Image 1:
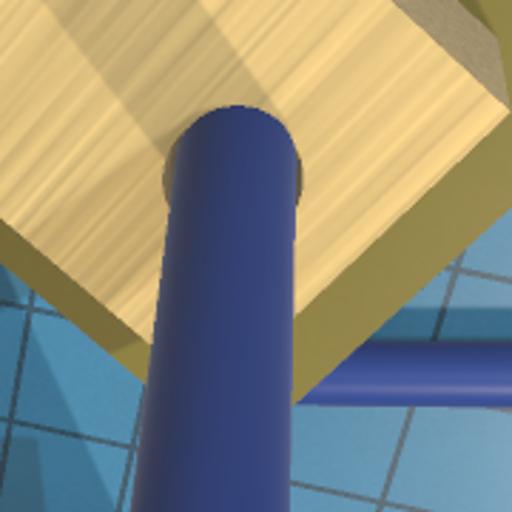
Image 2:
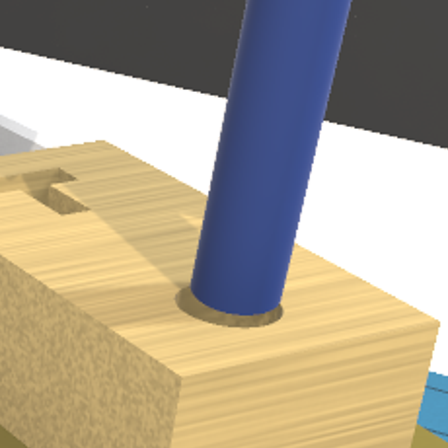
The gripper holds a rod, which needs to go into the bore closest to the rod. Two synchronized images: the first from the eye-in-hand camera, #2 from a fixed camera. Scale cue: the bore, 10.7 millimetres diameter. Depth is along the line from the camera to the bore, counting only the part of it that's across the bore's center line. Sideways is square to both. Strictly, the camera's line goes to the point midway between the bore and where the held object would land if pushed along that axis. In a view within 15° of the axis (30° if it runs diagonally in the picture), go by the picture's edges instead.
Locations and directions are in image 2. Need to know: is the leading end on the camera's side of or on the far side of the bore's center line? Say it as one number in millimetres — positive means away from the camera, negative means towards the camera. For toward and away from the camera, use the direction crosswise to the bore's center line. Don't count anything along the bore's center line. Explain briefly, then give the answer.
Image 2: leading end at [235, 290], bore at [228, 304]
Image 1: leading end at [235, 161], bore at [232, 180]
Let g be the gap along the axis, d the offset away from image 2's camera, and s the offset to the right in image 2
s ≈ 0.4 mm
In image 2 it looks 1.5 mm out along the axis: 0.91 g + 0.41 d = 1.5
In image 1 it looks -1.4 mm out along the axis: 0.34 g - 0.91 d - 0.25 s = -1.4
Solving: g = 0.9 mm, d = 1.7 mm
Answer: +1.7

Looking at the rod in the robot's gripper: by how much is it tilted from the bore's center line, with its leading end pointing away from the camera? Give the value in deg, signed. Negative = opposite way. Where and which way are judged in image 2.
+8

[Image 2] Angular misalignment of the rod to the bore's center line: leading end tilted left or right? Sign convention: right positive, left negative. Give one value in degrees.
-2

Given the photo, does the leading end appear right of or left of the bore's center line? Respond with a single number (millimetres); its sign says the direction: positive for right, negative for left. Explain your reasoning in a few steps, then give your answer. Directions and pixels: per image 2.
Leading end at [235, 290], bore at [228, 304]
Gap along the axis ≈ 0.9 mm
Pushed straight in, it lands at [234, 298]
Its miss has a component of 4.4 px right
Scale that way ≈ 10.26 px/mm
Offset = 4.4 / 10.26 = 0.4 mm
Answer: +0.4
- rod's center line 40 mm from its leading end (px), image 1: [211, 479]
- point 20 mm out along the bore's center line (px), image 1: [210, 282]
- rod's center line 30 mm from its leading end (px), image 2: [294, 20]
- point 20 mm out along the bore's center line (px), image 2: [262, 118]
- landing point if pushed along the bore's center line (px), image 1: [236, 157]
